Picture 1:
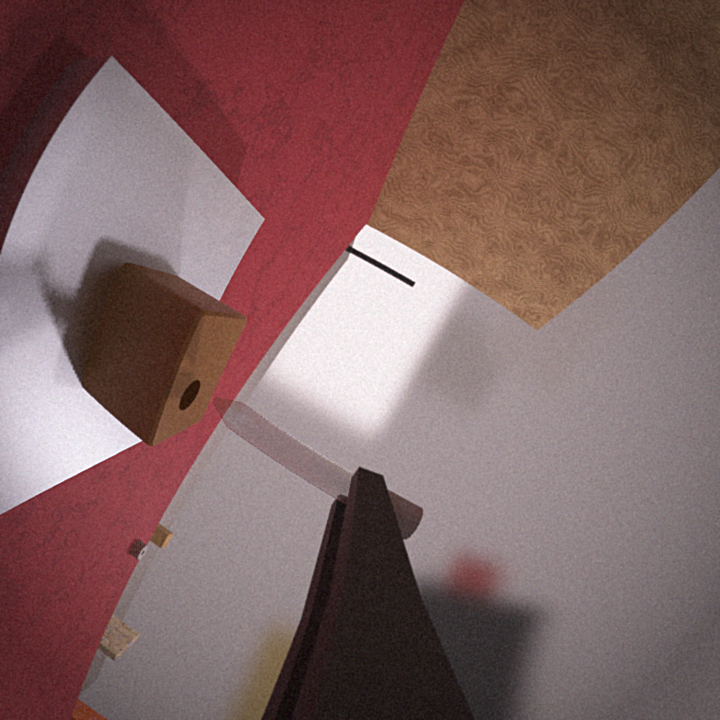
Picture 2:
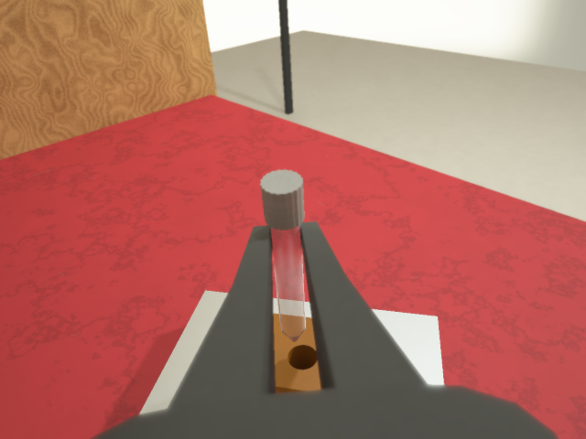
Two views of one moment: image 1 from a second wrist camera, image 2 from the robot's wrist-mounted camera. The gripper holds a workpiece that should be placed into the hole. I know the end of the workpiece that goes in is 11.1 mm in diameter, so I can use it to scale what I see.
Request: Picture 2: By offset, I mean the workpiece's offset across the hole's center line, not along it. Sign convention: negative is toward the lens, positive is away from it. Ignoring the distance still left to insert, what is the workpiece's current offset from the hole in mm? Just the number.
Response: 2.2

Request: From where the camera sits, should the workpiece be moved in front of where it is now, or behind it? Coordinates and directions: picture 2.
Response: in front

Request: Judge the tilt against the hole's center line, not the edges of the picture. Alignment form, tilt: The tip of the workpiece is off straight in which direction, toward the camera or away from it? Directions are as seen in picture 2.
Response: The tip is off straight by 5.8° away from the camera.

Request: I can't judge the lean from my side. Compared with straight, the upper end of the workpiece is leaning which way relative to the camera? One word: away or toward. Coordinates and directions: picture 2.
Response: toward

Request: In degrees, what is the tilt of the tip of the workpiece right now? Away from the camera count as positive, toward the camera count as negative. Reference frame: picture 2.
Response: +5.8°

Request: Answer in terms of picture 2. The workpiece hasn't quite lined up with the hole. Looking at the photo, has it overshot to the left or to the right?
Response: It has overshot to the left.
